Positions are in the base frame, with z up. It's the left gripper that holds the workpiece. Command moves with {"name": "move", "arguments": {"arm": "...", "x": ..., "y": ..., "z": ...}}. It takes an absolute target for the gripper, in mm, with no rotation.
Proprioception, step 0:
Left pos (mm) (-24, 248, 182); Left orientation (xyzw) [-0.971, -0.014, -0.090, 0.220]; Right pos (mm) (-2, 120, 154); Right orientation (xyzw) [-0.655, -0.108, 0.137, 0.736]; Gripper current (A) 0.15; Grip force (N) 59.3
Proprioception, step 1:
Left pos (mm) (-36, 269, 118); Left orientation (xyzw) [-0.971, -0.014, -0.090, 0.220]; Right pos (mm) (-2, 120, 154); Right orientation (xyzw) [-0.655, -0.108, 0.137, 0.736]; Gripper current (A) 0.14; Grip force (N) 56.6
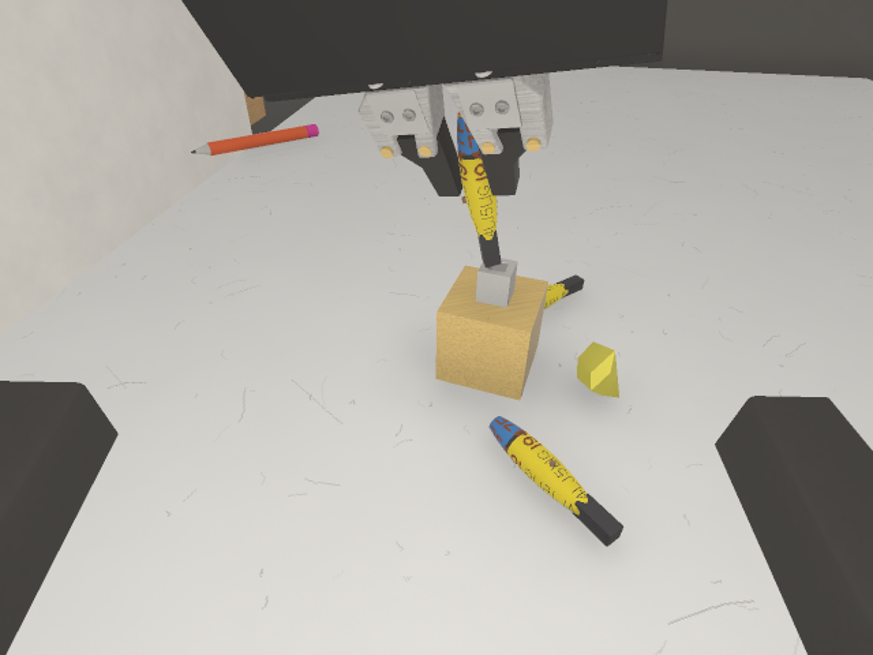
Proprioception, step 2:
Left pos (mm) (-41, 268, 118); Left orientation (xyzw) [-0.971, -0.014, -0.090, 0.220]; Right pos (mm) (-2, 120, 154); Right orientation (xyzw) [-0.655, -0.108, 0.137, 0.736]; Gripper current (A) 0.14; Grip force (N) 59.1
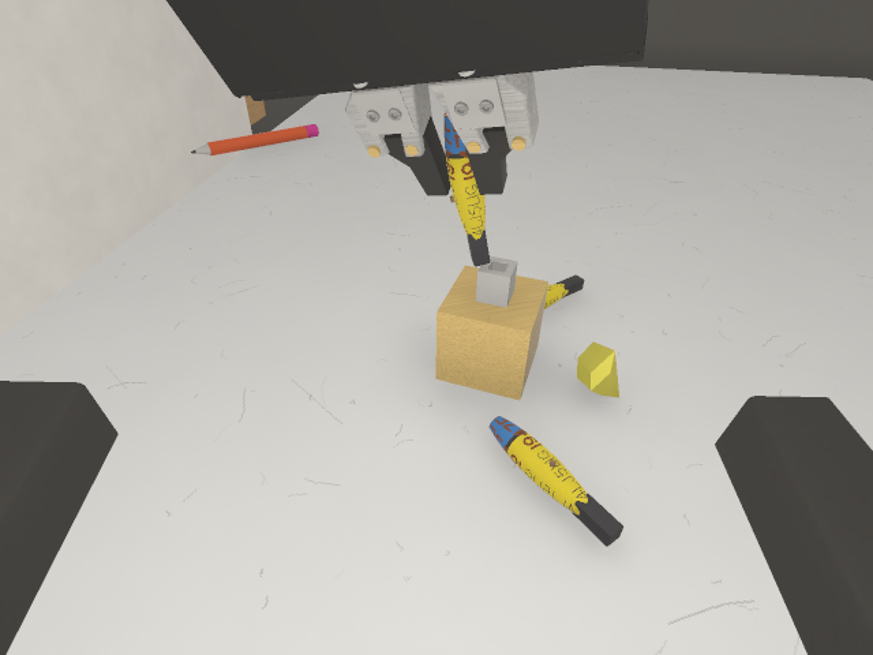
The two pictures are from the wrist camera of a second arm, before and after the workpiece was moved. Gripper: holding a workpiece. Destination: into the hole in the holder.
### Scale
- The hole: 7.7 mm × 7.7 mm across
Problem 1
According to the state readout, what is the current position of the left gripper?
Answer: (-41, 268, 118)
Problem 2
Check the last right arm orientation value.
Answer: [-0.655, -0.108, 0.137, 0.736]
